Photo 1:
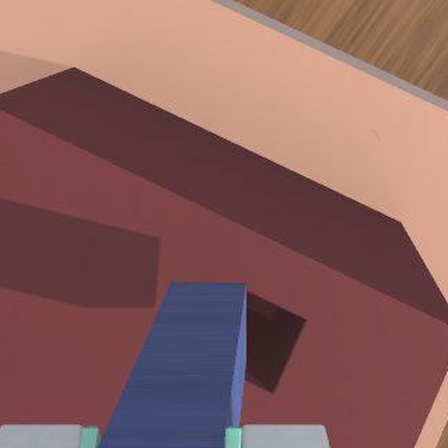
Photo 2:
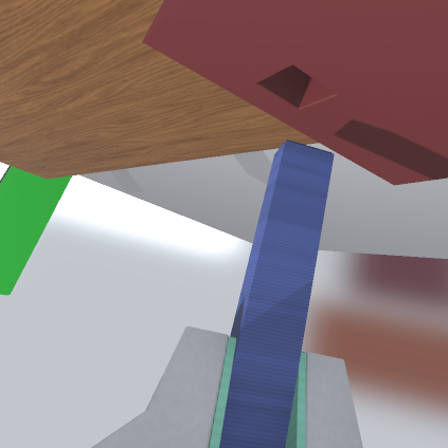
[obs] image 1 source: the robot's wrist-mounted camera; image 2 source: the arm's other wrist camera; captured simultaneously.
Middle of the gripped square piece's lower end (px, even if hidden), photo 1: (208,320)
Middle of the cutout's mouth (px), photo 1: (252,339)
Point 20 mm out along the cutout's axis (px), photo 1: (248,418)
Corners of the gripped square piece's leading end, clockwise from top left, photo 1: (174,284), (242,285), (242,357), (173,356)
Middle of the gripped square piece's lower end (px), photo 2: (303,152)
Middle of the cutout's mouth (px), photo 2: (295,89)
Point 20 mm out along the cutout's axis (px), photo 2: (272,186)
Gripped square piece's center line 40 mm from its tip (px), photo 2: (253,394)
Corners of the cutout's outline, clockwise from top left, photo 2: (257,84), (292,65), (335,94), (298,109)
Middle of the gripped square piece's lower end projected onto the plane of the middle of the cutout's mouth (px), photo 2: (312,111)
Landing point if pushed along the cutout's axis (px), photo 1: (214,292)
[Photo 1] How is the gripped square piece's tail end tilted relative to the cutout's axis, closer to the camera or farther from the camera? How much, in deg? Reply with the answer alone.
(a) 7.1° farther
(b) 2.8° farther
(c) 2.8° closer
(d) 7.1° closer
c
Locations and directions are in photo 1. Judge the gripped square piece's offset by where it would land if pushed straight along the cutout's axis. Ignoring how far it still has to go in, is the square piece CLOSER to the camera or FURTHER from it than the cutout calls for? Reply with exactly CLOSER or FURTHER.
CLOSER
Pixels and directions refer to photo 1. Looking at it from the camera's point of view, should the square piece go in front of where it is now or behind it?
behind
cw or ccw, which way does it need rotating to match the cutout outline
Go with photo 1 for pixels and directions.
cw
